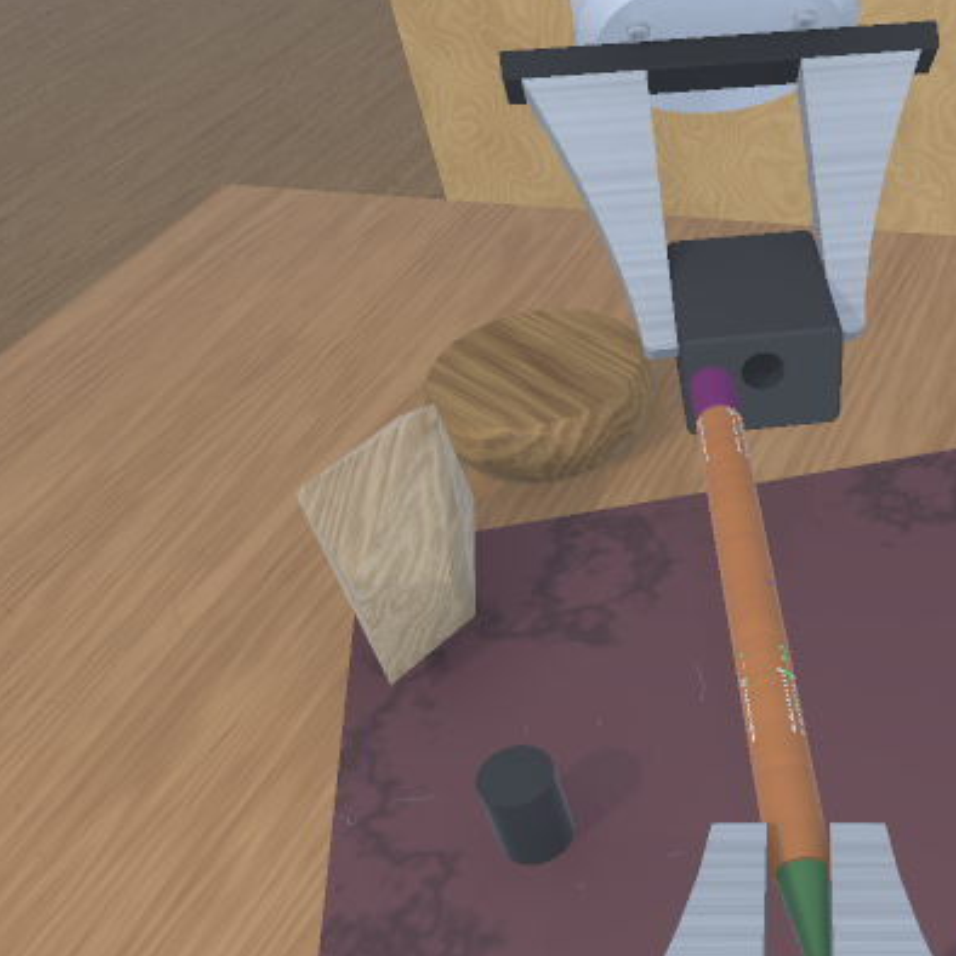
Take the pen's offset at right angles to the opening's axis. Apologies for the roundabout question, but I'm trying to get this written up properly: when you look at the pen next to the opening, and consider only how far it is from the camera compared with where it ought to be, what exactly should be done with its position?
Move it farther from the camera
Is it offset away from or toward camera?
Toward
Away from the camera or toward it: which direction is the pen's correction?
Away from the camera.
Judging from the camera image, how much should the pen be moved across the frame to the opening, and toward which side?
10 mm toward the right
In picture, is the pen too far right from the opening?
No
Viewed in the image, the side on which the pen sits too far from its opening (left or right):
Left
